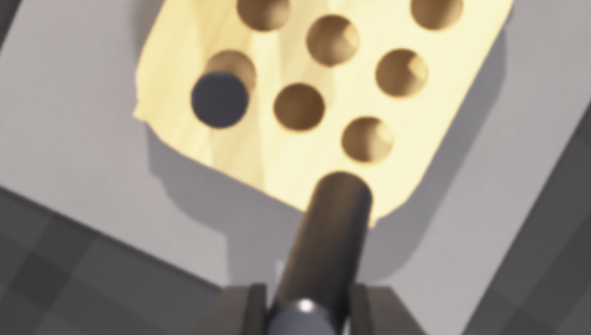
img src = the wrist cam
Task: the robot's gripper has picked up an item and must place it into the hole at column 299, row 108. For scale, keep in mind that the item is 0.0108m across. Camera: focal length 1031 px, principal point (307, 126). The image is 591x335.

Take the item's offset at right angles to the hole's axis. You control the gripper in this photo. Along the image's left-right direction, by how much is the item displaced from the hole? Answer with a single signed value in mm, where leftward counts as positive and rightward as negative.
-8 mm
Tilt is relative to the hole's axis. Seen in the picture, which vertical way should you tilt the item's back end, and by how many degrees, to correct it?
Up, 11.3°
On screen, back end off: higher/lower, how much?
Lower, 11.3°
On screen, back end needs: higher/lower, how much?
Higher, 11.3°
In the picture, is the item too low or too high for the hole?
It's too low in the picture.
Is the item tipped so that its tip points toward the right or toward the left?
Its tip points toward the right.
